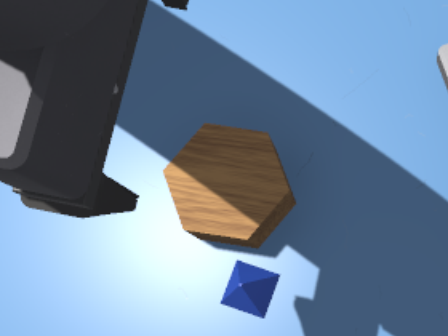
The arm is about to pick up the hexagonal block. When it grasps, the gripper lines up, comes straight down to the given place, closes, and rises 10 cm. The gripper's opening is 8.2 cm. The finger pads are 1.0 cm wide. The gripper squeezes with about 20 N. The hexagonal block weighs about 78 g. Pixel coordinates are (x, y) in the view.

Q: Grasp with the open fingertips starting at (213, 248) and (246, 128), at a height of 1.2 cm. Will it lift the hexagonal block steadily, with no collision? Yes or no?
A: Yes
